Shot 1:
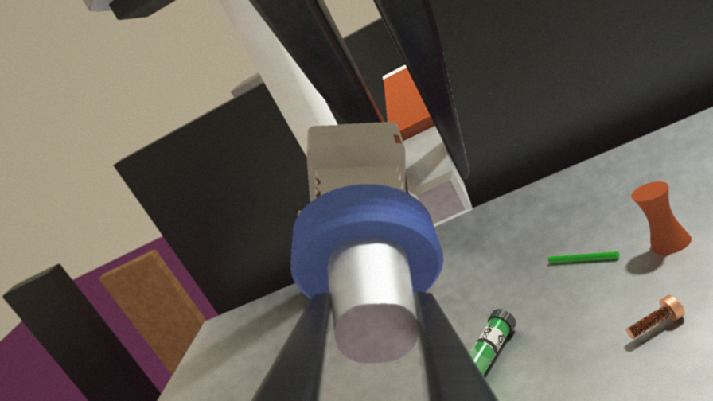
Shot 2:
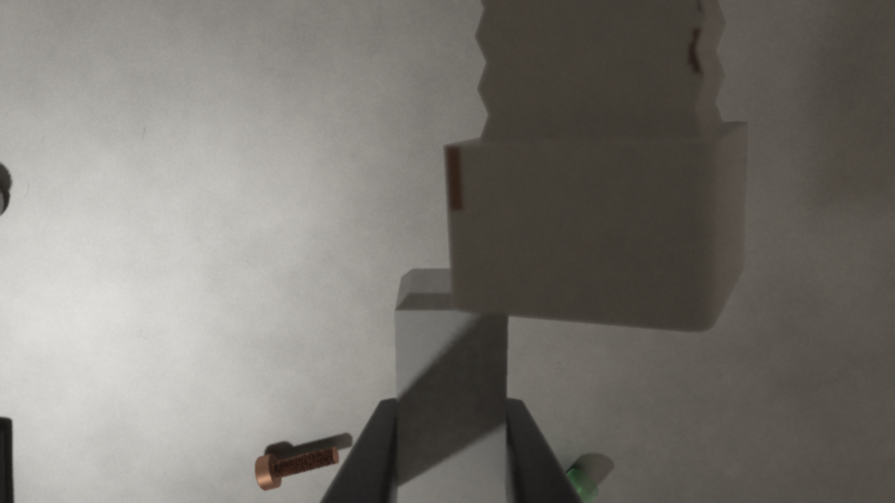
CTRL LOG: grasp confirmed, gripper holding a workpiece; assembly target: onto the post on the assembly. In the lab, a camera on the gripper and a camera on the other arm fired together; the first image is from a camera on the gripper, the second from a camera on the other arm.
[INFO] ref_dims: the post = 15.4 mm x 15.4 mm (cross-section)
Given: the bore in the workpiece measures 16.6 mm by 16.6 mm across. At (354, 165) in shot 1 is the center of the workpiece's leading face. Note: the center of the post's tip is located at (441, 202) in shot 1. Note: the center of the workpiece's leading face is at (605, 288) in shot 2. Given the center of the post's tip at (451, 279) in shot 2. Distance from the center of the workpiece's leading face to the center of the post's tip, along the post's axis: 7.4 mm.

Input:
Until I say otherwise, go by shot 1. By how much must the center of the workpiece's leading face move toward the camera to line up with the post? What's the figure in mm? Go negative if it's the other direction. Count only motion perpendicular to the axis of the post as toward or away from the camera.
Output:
-18.9
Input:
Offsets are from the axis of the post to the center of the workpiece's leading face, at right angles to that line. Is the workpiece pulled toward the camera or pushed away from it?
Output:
pulled
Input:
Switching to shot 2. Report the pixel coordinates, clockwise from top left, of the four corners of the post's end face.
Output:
(412, 268), (489, 268), (493, 292), (409, 292)
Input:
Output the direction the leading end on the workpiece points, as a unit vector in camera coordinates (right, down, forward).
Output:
[0.05, 0.98, 0.21]
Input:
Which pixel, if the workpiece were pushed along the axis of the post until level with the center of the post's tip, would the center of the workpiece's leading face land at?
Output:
(601, 351)
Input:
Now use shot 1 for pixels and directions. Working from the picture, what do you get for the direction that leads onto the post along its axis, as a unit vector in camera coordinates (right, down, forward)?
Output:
[0.02, -0.42, 0.91]
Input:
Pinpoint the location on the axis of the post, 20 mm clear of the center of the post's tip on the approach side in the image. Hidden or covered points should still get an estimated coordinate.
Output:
(448, 232)
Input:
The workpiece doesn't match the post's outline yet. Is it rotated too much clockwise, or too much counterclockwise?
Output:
It's rotated too much clockwise.
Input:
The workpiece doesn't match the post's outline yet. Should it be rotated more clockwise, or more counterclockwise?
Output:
It should be rotated more counterclockwise.
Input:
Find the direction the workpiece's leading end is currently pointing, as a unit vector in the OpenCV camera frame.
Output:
[-0.06, -0.45, 0.89]
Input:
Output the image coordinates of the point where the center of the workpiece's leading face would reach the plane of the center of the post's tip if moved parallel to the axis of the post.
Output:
(354, 156)
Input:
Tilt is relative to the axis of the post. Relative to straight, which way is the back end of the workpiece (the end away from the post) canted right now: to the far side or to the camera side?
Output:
Far side
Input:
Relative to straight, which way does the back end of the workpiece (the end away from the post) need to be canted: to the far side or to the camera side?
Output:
Camera side
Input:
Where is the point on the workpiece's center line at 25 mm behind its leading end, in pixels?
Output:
(359, 203)
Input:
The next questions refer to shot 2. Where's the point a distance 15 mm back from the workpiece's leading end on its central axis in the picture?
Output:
(603, 150)
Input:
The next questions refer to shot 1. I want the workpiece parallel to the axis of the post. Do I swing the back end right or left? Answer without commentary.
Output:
Left
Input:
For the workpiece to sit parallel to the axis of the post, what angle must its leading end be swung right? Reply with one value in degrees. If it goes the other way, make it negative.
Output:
4
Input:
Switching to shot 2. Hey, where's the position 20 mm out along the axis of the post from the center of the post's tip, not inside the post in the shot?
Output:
(451, 141)
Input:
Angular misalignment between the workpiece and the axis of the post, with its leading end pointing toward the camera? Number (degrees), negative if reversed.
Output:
3
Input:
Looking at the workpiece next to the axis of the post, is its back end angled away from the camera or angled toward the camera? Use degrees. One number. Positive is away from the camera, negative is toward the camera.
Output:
3
